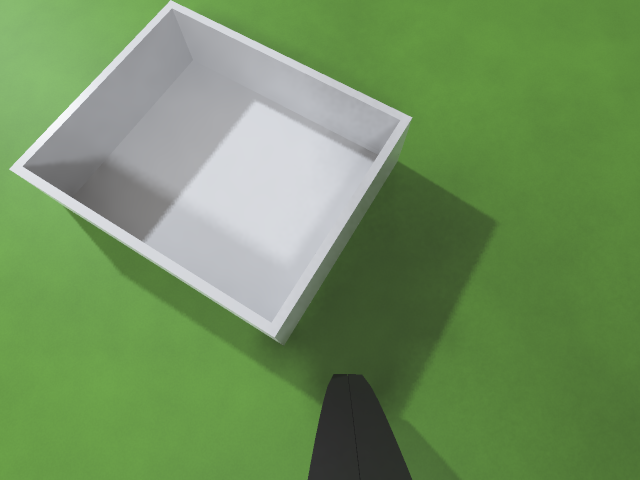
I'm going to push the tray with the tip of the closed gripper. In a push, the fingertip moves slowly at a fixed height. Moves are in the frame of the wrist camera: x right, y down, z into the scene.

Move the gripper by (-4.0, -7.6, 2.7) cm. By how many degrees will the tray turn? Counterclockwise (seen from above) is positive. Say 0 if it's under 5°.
0

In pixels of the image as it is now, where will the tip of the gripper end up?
(261, 214)
